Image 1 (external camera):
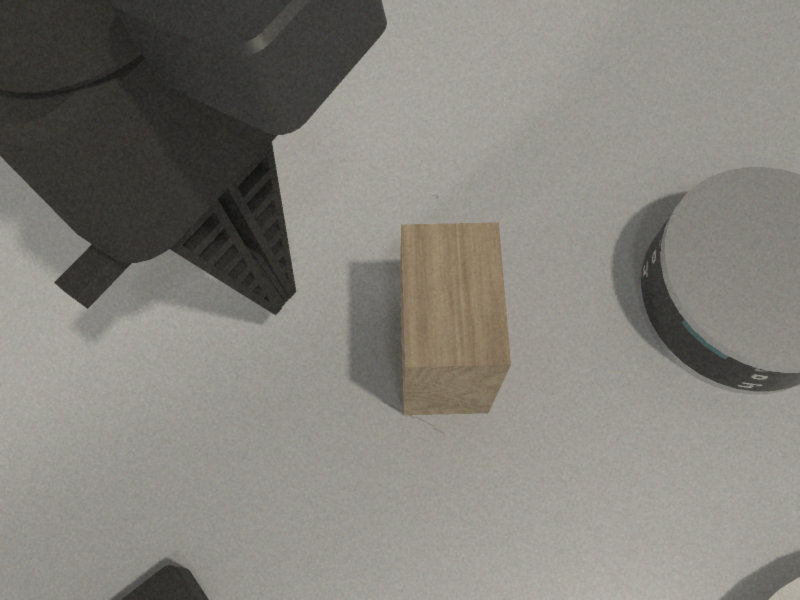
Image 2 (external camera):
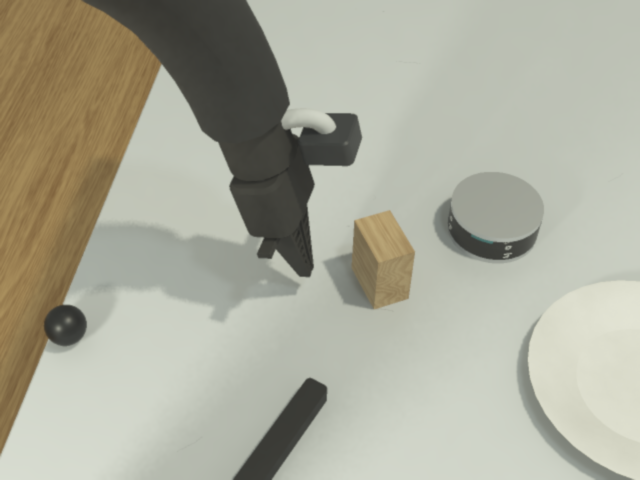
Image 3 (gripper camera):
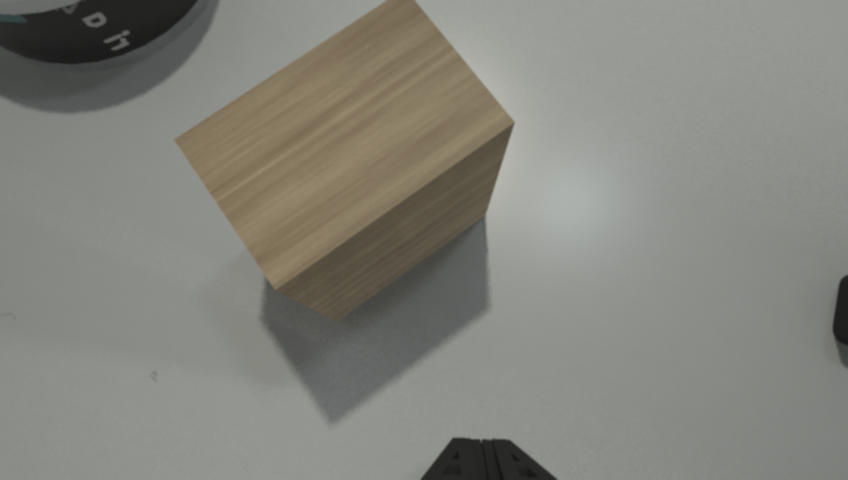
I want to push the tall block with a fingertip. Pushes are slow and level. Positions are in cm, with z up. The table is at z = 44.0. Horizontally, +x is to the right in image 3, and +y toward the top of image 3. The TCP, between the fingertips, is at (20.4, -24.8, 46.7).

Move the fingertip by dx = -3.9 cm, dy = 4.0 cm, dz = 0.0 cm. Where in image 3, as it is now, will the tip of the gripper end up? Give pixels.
(309, 279)

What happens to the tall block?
It slides, and turns clockwise by about 20° (seen from above).

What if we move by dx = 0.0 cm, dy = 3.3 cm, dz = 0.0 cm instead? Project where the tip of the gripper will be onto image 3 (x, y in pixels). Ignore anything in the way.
(477, 310)

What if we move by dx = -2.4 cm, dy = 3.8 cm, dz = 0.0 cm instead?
(372, 288)
